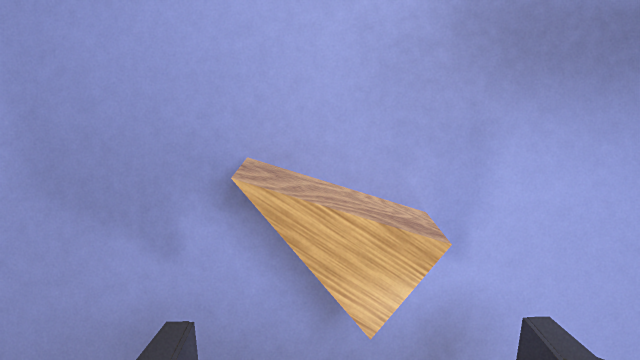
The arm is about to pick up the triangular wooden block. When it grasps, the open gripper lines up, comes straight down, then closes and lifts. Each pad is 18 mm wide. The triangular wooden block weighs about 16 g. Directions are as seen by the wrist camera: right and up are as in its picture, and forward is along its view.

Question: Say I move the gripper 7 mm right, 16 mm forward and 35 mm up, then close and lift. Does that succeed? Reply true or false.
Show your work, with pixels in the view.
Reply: Open fingertips: (234, 214) and (511, 211)
Their height above the table: 6 mm
Way in: clear.
The fingers overlap it by 19 mm from their tips.
Width at the pads: 47 mm
Once gripped, the pads press on it about 5° from head-on.
Weight: about 16 g
Center of mass: (349, 238), 6 mm horizontally from the middle of where it's gripped
The pads can hold that.
Answer: true
